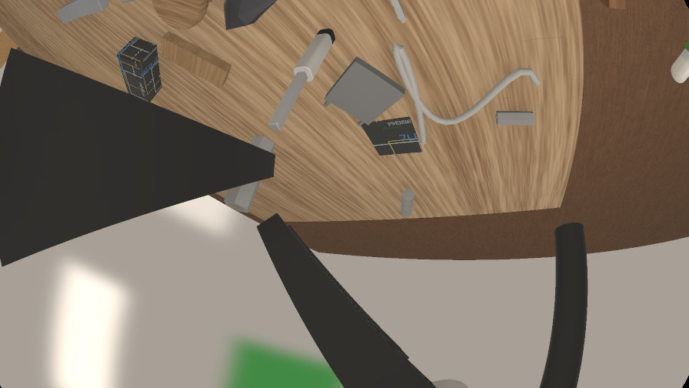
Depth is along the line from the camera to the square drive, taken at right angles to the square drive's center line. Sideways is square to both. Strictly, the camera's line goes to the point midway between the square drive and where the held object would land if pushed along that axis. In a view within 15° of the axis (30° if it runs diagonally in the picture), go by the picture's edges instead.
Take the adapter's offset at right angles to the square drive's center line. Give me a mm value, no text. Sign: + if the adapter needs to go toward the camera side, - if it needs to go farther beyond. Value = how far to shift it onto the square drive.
2.3
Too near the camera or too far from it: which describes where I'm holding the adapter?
Too far from it.
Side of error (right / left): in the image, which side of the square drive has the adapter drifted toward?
Left
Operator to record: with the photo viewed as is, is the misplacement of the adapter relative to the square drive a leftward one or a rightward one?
Leftward
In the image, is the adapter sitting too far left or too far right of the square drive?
Left
